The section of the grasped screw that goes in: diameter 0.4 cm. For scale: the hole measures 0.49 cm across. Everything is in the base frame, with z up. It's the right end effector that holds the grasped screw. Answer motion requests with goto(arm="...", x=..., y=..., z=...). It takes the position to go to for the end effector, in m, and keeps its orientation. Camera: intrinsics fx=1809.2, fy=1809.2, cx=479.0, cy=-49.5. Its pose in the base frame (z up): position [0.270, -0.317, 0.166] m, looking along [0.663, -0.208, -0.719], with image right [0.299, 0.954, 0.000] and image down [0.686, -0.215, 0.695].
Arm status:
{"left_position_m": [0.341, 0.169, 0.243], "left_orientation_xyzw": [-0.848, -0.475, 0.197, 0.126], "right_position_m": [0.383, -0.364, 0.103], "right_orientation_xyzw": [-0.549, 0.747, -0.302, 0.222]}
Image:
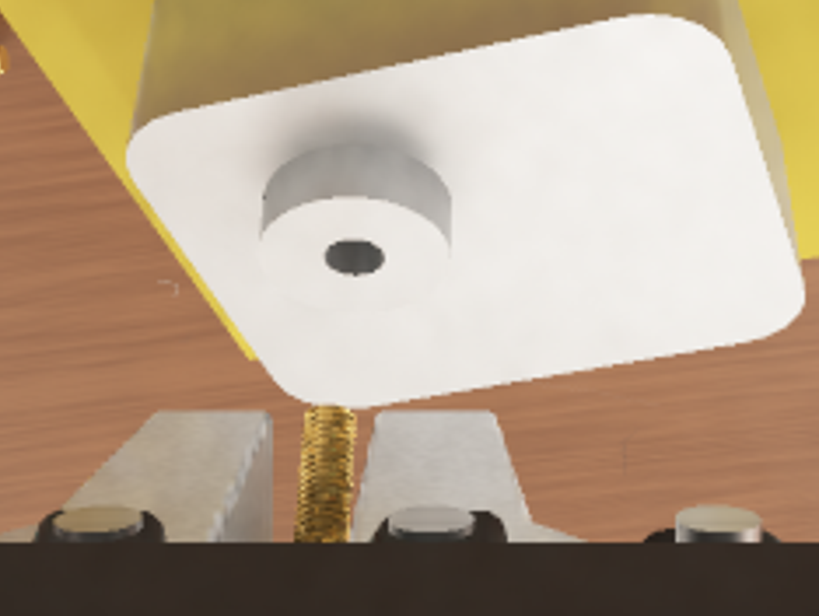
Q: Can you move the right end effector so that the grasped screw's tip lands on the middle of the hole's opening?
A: goto(arm="right", x=0.384, y=-0.363, z=0.088)
